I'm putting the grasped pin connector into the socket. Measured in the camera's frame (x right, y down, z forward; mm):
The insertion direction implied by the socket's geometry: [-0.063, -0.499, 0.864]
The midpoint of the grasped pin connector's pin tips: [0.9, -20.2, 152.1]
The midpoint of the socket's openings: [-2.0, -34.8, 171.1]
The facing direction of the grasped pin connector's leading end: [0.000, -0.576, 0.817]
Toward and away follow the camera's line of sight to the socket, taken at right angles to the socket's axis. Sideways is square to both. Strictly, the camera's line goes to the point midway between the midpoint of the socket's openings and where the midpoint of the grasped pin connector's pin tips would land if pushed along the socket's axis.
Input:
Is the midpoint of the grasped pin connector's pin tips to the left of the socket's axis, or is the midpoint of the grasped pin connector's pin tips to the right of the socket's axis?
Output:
Right
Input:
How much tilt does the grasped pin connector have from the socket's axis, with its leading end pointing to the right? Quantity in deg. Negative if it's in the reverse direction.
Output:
4
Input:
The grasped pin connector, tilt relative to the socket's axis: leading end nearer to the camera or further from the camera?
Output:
Nearer
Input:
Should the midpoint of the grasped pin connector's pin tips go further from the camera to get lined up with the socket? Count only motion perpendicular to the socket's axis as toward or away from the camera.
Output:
No
